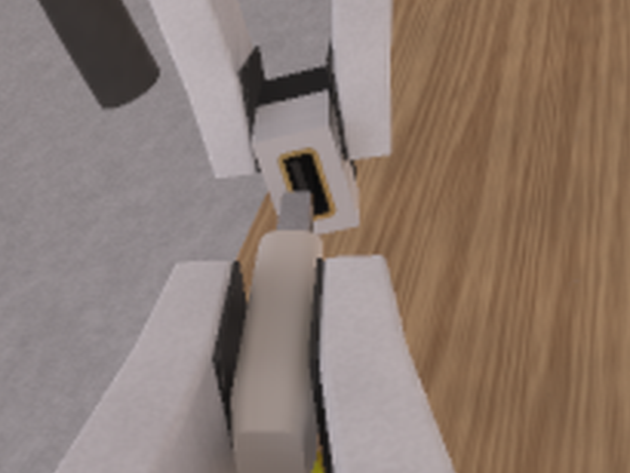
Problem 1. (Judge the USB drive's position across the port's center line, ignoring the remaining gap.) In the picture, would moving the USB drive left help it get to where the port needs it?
No
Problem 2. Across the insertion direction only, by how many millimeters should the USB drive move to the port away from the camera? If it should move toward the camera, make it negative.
+2.2 mm
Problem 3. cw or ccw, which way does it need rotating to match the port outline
ccw
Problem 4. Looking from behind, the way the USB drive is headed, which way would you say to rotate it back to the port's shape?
Counterclockwise.
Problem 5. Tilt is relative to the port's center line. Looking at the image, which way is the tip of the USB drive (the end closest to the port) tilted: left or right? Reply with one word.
right
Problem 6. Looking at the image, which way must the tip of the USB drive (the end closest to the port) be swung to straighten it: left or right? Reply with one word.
left
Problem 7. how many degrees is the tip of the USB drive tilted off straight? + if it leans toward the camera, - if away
-2.2°
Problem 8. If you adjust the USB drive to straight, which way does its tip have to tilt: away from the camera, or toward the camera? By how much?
Toward the camera, 2.2 degrees
